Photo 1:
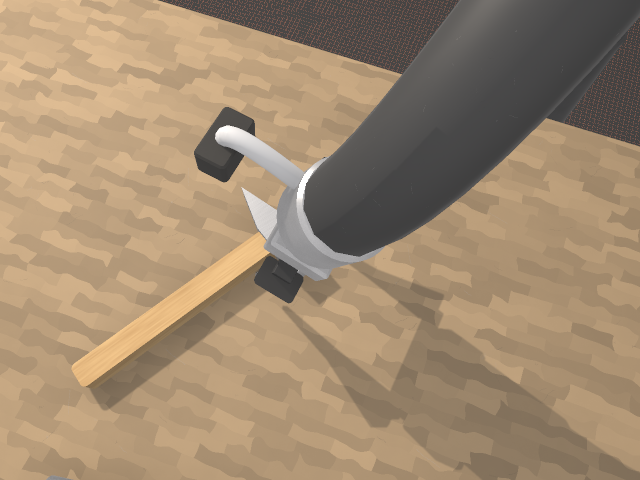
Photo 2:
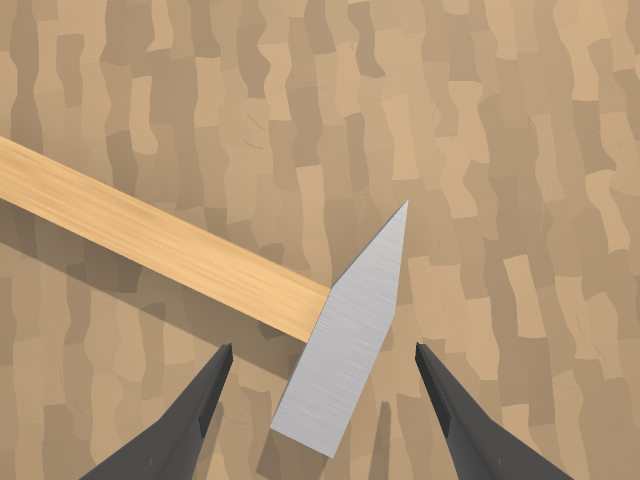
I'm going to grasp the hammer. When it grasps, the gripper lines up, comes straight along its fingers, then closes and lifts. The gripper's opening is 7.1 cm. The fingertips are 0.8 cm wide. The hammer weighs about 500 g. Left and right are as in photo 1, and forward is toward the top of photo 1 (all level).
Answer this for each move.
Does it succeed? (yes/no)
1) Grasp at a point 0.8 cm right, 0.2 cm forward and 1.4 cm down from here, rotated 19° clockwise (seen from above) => yes
